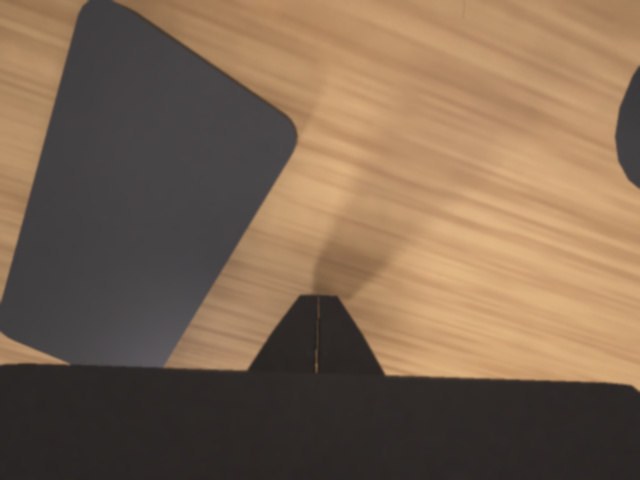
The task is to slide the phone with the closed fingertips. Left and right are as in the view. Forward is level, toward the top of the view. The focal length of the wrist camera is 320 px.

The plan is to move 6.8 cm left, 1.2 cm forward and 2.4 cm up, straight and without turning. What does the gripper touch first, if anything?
Nothing
